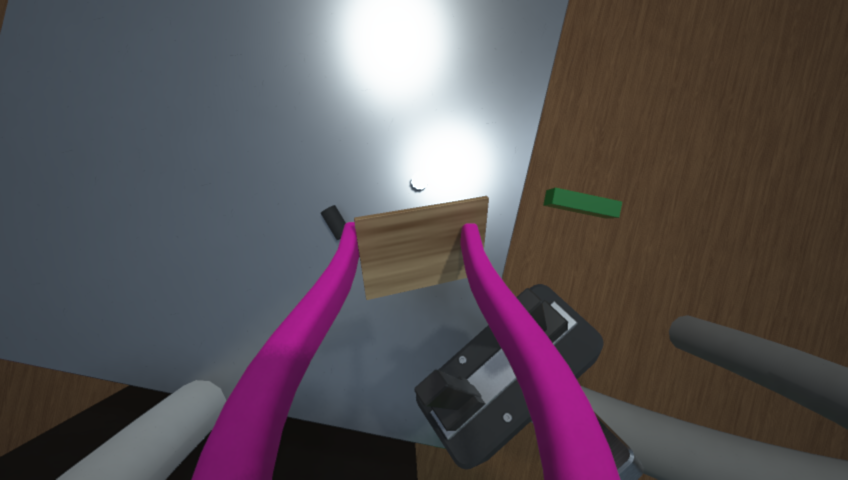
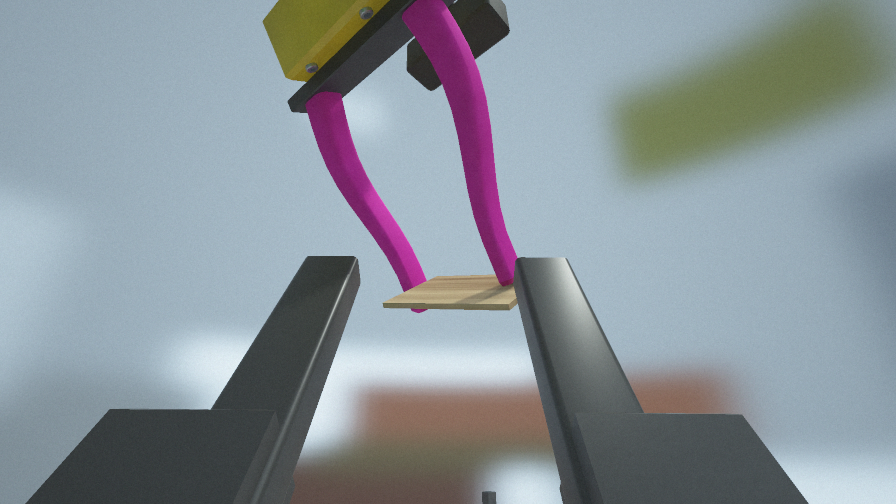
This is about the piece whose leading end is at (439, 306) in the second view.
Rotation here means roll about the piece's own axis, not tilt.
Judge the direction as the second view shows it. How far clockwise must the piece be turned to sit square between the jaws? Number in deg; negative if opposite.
-16
